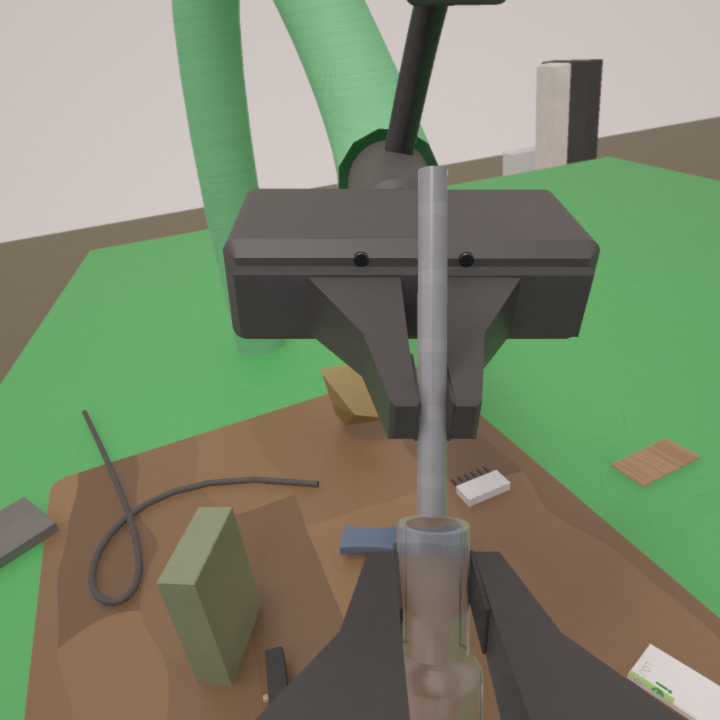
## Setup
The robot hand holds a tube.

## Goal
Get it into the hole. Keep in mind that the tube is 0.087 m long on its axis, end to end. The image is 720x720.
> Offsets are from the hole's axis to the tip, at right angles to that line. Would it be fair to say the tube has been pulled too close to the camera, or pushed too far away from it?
pushed
